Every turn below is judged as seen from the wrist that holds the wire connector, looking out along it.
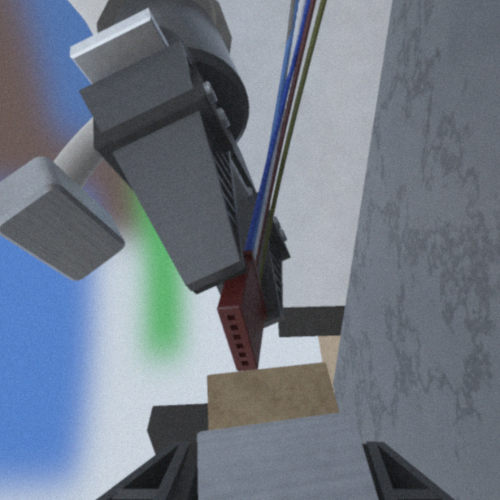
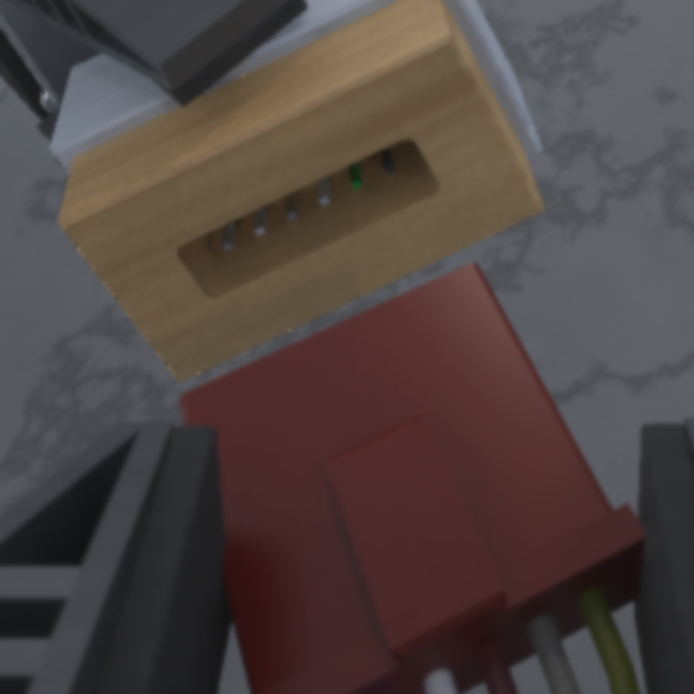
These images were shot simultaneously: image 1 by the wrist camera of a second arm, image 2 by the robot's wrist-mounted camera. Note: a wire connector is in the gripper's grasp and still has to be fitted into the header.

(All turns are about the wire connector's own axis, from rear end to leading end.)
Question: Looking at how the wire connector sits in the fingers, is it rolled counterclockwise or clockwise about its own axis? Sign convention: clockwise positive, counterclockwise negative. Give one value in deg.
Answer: -9
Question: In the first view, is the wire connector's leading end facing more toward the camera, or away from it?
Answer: Toward
